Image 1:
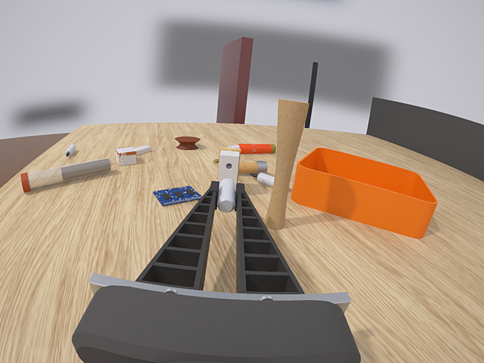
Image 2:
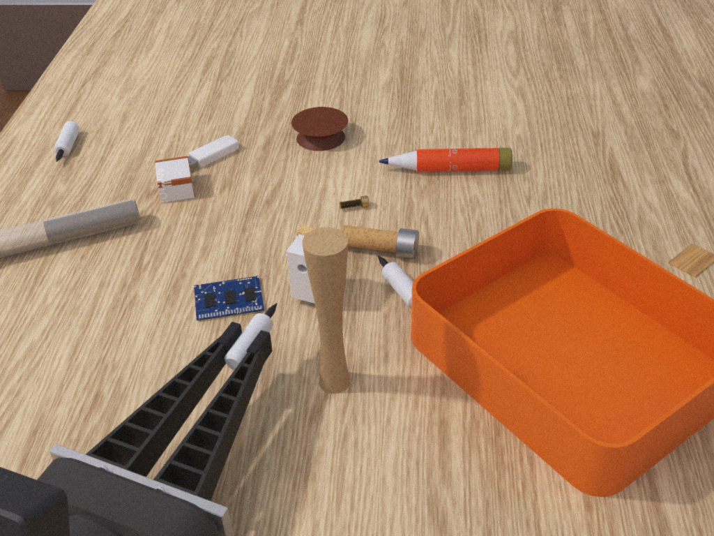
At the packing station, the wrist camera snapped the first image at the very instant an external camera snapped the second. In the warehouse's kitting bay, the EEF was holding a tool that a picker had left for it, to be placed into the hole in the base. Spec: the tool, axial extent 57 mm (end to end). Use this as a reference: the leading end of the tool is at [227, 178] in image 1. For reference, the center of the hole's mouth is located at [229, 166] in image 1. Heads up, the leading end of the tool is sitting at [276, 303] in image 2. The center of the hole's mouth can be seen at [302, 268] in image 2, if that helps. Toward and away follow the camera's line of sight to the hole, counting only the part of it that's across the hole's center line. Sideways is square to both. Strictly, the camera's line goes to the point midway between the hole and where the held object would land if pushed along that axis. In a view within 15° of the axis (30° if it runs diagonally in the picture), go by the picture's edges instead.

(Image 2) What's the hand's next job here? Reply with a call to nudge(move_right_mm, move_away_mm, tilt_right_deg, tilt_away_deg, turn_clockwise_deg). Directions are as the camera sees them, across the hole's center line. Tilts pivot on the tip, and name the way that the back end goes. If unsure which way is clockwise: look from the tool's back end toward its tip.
nudge(0.3, 0.0, 0, 1, 0)
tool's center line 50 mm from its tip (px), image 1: [226, 201]
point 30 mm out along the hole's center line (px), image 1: [228, 176]
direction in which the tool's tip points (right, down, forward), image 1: [-0.03, -0.36, 0.93]
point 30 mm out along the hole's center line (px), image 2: [281, 297]
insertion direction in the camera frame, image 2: [0.39, -0.60, 0.69]
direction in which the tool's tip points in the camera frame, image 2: [0.39, -0.60, 0.70]
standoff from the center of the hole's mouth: 36 mm
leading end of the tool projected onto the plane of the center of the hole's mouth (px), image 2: [301, 268]
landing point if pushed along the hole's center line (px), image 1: [228, 166]
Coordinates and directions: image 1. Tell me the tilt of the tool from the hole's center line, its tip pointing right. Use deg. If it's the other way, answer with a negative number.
-0.4
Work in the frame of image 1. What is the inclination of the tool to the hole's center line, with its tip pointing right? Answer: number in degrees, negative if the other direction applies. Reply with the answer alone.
-0.4
